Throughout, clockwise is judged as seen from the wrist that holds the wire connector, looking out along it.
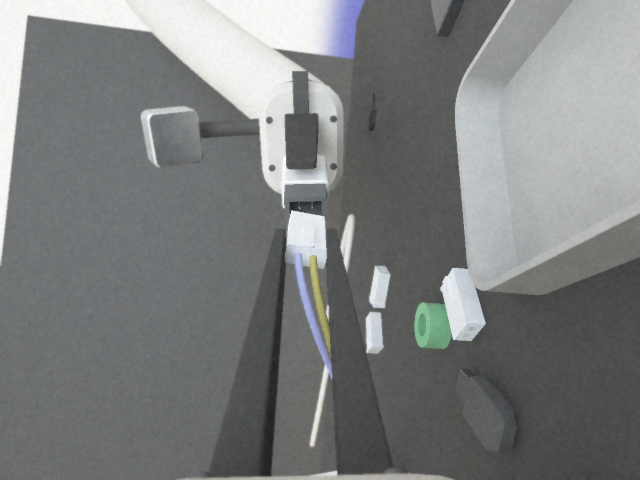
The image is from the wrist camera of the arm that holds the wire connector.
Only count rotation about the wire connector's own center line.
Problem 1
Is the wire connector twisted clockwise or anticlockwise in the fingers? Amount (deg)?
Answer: clockwise, 13 deg

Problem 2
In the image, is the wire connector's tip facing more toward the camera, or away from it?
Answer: away

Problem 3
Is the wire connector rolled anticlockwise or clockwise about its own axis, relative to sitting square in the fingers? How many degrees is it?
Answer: clockwise, 13 deg
